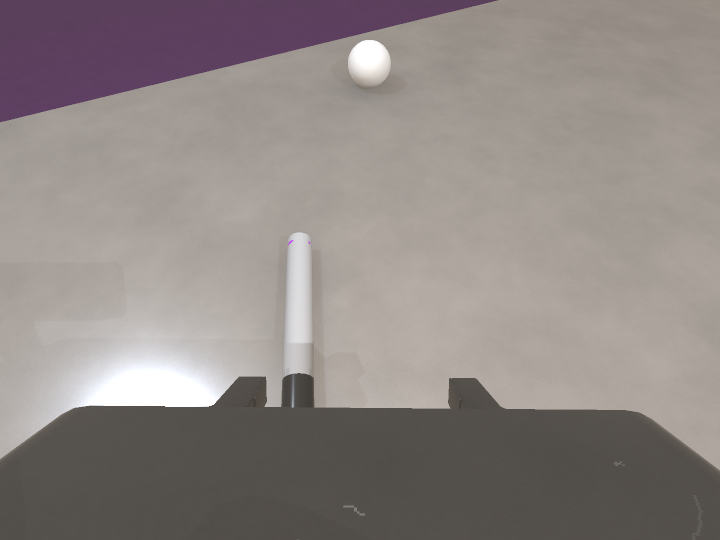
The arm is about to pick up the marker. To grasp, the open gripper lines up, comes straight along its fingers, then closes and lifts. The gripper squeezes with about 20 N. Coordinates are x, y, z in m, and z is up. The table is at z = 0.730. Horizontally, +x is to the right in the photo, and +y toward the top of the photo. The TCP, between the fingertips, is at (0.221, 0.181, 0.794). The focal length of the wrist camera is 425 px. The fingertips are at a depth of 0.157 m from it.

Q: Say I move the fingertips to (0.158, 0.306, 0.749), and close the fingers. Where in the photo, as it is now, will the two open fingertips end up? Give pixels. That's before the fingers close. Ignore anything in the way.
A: (207, 234) and (312, 235)

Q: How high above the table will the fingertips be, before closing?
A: 0.019 m

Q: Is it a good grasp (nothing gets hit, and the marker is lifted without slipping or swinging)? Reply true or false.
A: false

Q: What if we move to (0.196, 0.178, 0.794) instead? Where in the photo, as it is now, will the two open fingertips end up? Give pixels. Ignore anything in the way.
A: (198, 396) and (382, 397)

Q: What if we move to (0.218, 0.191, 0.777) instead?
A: (269, 384) and (432, 385)

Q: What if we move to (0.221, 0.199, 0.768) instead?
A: (281, 376) and (433, 377)

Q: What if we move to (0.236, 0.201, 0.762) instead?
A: (316, 378) and (463, 379)

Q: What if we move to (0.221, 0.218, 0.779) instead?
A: (283, 325) and (431, 326)

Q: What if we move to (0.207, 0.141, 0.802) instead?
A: (195, 505) and (426, 507)

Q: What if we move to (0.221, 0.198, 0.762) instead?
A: (283, 383) and (431, 384)

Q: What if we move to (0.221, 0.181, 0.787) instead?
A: (269, 397) and (445, 398)
